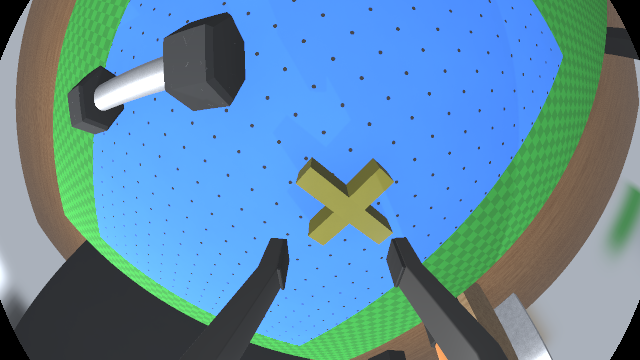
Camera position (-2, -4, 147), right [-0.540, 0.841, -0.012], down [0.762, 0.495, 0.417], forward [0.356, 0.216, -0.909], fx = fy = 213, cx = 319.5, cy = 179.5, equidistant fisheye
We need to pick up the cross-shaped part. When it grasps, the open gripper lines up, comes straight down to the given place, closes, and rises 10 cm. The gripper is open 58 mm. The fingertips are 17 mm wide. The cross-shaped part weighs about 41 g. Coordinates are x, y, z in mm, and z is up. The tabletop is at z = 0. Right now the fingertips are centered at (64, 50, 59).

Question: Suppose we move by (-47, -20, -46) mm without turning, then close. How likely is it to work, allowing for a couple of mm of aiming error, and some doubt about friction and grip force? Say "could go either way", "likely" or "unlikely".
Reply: unlikely

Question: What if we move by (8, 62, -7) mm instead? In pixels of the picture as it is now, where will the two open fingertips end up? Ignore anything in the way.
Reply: (362, 282) and (433, 275)

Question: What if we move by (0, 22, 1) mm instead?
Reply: (320, 265) and (412, 261)

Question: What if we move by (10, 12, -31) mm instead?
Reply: (302, 235) and (381, 235)

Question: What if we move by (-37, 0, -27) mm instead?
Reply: (324, 180) and (414, 181)

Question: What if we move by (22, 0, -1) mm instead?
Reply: (272, 268) and (364, 269)

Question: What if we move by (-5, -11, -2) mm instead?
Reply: (275, 233) and (379, 234)
